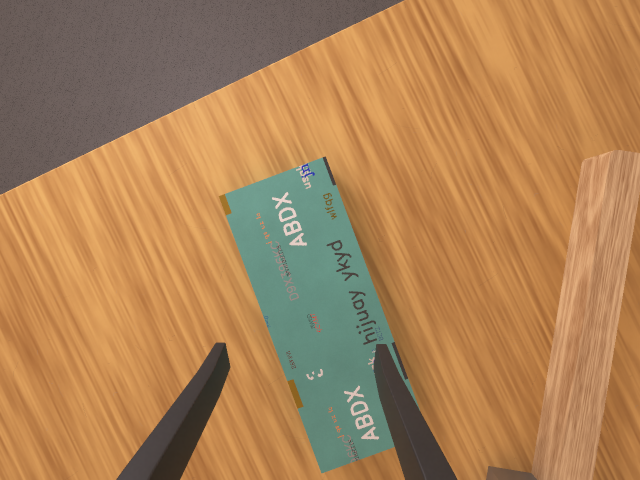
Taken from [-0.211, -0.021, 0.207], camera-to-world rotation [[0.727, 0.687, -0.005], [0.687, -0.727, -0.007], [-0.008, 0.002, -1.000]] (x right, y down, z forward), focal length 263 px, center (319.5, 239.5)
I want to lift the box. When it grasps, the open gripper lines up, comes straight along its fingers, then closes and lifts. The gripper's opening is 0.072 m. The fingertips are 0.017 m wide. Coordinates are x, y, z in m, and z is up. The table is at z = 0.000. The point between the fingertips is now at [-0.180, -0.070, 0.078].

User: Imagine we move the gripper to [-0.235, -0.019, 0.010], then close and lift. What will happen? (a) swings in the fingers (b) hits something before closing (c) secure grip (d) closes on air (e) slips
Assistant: b

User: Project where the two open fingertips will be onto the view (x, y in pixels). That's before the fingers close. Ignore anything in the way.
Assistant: [253, 216] and [349, 216]

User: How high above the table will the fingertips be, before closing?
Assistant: 0.010 m

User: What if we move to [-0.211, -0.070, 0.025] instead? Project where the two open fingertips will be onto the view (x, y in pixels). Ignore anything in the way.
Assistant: [222, 290] and [325, 290]
